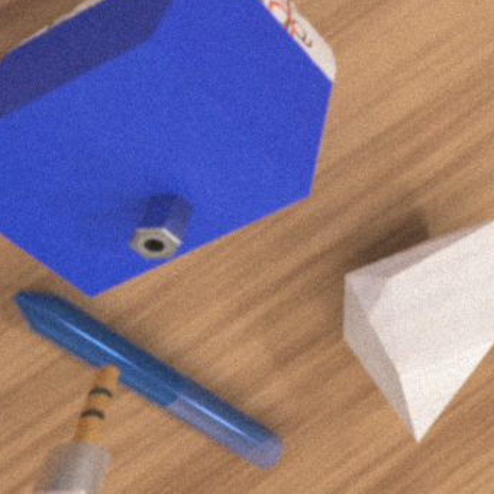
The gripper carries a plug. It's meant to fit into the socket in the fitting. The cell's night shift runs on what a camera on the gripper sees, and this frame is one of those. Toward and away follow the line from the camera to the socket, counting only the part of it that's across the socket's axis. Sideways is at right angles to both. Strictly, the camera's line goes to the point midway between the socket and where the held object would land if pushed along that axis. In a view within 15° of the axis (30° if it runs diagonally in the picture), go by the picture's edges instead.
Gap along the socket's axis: 25 mm
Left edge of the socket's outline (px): (143, 242)
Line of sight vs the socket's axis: 53°
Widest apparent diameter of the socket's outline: 22 px
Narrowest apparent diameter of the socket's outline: 13 px
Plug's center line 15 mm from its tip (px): (75, 465)
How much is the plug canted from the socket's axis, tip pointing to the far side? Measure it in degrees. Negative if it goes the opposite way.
2
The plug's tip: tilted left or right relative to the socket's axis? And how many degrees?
Left, 3°
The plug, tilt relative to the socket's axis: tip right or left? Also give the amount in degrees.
Left, 3°
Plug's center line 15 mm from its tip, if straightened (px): (69, 466)
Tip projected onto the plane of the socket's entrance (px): (158, 247)
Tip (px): (109, 369)
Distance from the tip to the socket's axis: 1 mm
